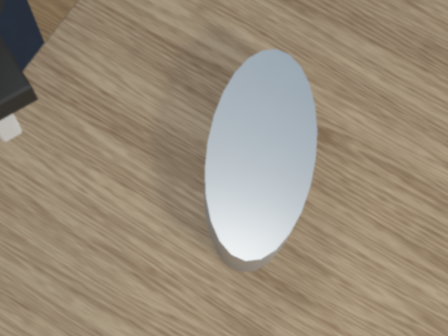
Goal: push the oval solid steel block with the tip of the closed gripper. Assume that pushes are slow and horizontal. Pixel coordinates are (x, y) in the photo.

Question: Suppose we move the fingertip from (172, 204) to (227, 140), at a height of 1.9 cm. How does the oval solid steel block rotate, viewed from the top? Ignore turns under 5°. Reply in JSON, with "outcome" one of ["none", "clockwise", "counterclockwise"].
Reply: {"outcome": "clockwise"}
